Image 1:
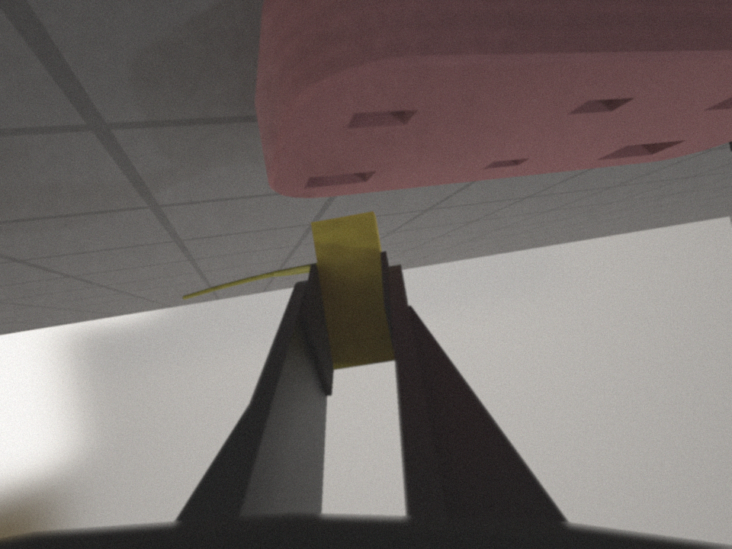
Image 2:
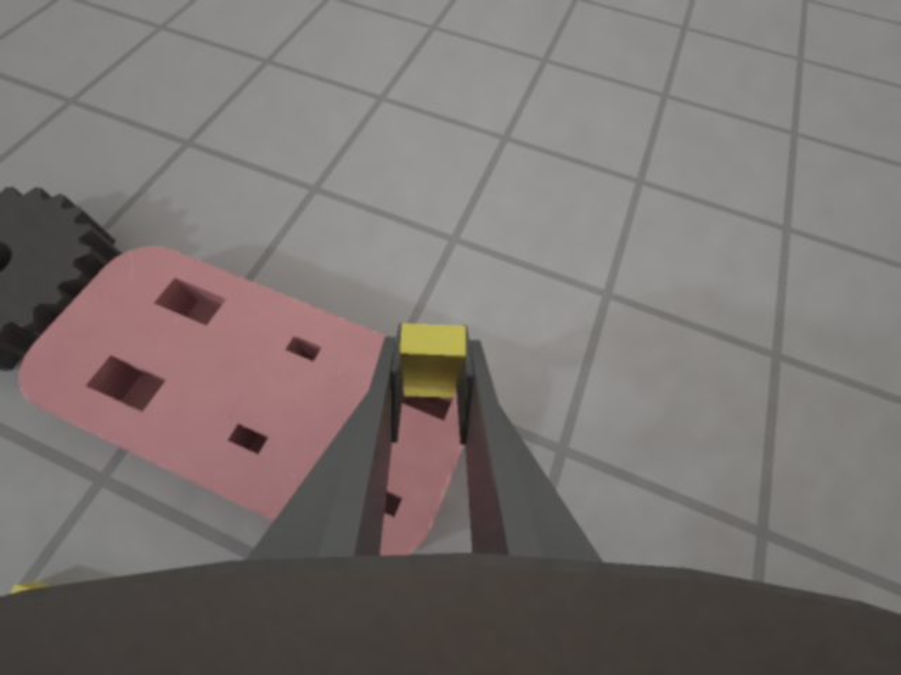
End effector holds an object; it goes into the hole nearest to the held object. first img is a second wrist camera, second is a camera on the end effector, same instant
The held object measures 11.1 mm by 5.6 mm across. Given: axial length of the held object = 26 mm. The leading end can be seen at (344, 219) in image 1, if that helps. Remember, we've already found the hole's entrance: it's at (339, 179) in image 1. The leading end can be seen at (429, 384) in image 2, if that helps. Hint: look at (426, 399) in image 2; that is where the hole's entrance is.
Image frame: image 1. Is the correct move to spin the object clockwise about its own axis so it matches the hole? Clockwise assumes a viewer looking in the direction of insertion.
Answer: yes
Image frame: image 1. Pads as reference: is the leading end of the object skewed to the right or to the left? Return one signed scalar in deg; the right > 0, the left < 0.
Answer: 0
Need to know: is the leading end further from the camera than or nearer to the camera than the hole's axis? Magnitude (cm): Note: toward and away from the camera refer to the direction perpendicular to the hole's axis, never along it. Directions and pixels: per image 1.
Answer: further, 0.17 cm
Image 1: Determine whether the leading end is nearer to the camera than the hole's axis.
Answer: no
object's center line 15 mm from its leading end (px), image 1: (357, 302)
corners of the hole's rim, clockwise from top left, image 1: (309, 177), (376, 171), (366, 182), (304, 188)
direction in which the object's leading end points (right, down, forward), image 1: [-0.16, -0.99, 0.06]
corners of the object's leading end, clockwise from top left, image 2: (406, 372), (453, 374), (453, 397), (404, 395)
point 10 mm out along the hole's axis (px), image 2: (426, 387)
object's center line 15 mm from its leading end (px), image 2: (431, 361)
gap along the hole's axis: 0.67 cm
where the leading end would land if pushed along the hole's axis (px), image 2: (429, 393)
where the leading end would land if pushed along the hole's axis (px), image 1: (337, 182)
